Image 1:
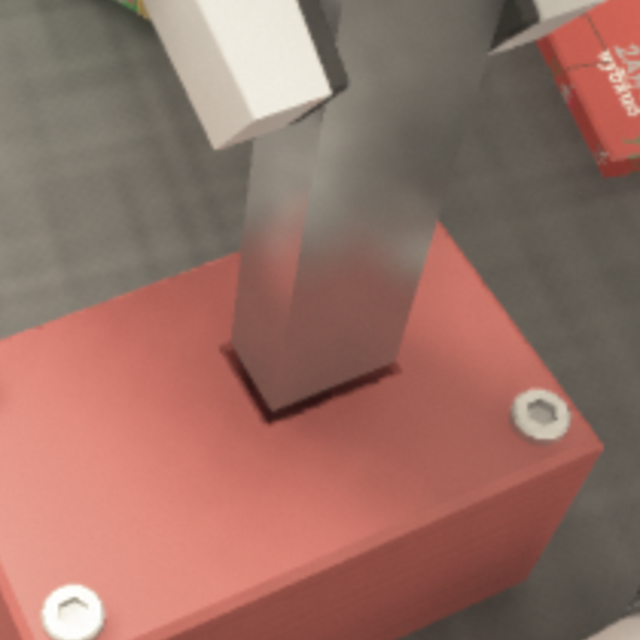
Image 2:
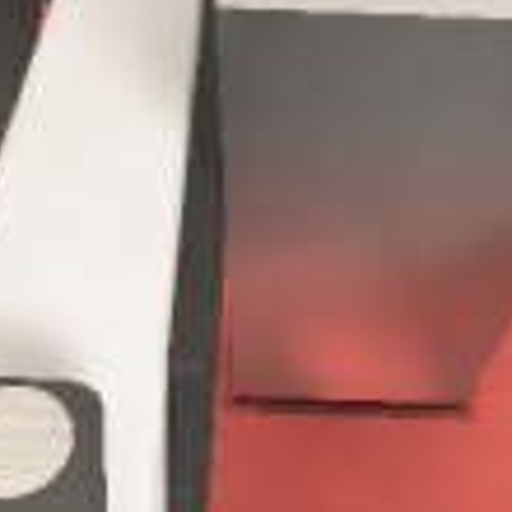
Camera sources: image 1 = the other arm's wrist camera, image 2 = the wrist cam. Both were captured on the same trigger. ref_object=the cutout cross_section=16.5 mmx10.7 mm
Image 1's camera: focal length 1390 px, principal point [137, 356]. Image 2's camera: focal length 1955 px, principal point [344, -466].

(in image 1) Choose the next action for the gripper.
It's lined up and straight, so slide it straight in.
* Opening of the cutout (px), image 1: [310, 359]
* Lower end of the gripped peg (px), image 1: [312, 351]
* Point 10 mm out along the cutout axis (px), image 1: [320, 310]
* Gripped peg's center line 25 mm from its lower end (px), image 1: [341, 214]
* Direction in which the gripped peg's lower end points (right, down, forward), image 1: [-0.01, 0.54, 0.84]
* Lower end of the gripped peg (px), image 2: [349, 322]
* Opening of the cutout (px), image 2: [352, 324]
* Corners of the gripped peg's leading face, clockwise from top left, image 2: [242, 244], [461, 252], [461, 404], [234, 396]
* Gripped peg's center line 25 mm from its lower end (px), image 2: [367, 248]
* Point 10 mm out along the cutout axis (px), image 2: [359, 298]
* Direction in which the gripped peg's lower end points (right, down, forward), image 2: [-0.04, 0.52, 0.85]
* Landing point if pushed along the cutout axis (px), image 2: [349, 326]
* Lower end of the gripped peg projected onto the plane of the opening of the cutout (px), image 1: [311, 358]
